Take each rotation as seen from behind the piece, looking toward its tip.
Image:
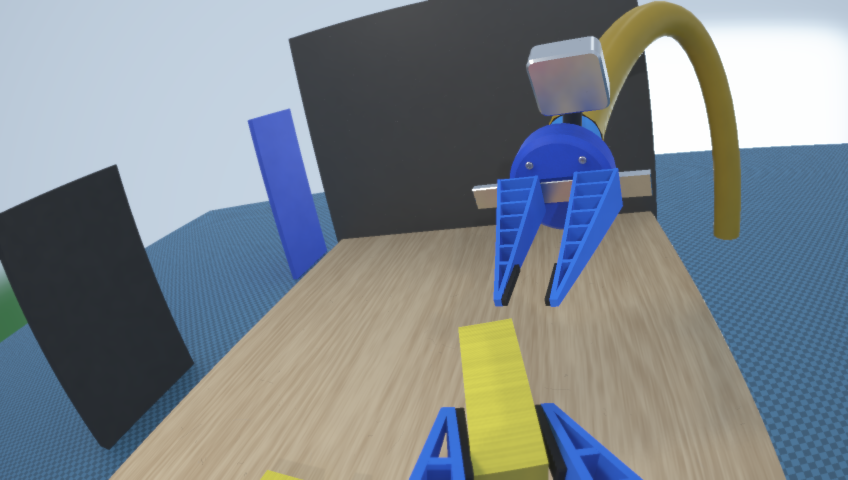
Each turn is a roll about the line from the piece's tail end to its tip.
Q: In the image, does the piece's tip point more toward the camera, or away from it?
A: away
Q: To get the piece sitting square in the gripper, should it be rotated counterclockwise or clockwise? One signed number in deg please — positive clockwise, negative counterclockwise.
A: 11
